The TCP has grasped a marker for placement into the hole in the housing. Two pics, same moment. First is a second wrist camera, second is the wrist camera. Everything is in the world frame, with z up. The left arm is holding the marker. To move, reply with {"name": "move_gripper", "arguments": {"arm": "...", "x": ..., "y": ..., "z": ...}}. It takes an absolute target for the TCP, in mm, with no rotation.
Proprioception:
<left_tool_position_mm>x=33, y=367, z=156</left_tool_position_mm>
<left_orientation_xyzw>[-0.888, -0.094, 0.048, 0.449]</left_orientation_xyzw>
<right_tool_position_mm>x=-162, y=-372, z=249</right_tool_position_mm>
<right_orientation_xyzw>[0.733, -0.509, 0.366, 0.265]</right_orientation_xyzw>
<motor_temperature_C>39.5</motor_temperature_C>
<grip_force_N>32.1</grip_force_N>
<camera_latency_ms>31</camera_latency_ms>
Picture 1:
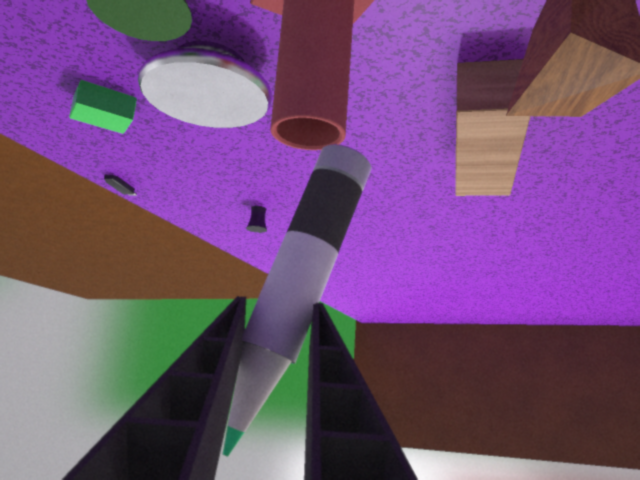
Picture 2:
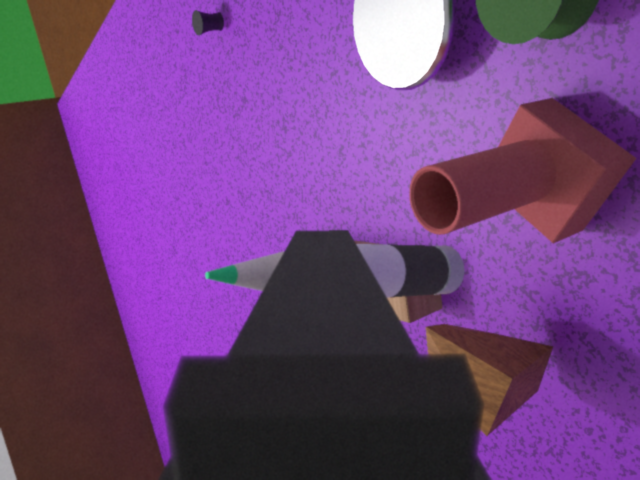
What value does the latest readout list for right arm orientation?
[0.733, -0.509, 0.366, 0.265]
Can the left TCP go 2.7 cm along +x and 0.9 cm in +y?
{"name": "move_gripper", "arguments": {"arm": "left", "x": 60, "y": 376, "z": 156}}
